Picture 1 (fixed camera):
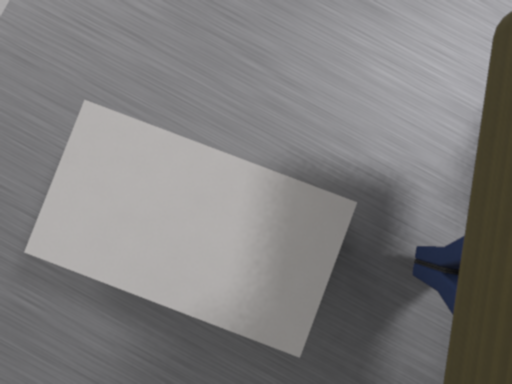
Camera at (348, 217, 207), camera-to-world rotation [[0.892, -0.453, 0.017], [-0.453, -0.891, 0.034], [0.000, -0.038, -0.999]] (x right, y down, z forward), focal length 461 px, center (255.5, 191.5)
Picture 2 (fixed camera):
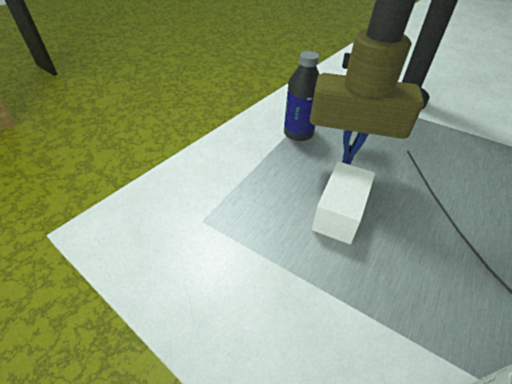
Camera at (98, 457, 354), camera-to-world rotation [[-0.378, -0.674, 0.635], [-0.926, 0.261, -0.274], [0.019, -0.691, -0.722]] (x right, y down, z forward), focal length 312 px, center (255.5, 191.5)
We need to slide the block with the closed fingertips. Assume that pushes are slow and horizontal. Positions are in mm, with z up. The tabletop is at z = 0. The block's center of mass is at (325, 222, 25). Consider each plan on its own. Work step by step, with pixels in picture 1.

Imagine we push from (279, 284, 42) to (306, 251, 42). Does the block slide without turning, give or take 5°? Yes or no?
Center of mass: (200, 224)
Path: (1, 131) to (109, 177)
Looking along the push, its line passes 4 mm left of the center of mass.
That leaves almost no lever to turn it.
Answer: Yes

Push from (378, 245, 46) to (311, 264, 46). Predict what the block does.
Center of mass: (200, 224)
Path: (297, 100) to (101, 138)
Looking along the push, its line passes 37 mm right of the center of mass.
Pushing on the right turns it counterclockwise.
Answer: It slides, and turns counterclockwise by about 15° (seen from above).
